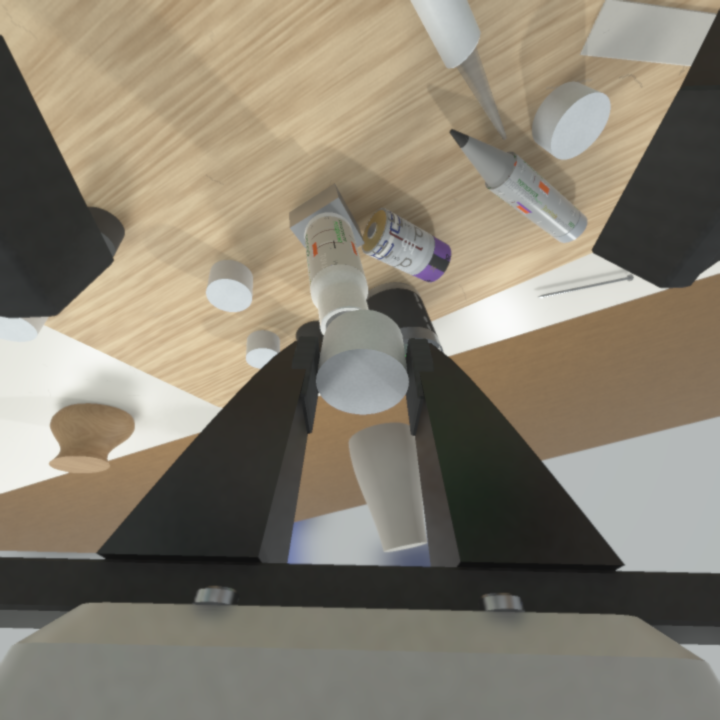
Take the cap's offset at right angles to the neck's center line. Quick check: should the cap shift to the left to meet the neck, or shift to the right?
It should shift to the left.
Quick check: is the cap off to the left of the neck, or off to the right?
It's off to the right.
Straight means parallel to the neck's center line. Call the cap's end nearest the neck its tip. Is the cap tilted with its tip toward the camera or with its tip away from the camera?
It's tilted 14° with its tip away from the camera.
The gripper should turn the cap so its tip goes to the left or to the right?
So the tip goes to the left.
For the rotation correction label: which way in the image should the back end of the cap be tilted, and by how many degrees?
Right, 9°
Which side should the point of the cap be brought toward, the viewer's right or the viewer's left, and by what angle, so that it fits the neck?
The viewer's left, 9°
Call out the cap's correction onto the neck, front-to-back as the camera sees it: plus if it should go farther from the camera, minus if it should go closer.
+17 mm
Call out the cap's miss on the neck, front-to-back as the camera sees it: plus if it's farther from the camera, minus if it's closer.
-17 mm
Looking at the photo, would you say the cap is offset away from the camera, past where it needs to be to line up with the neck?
No
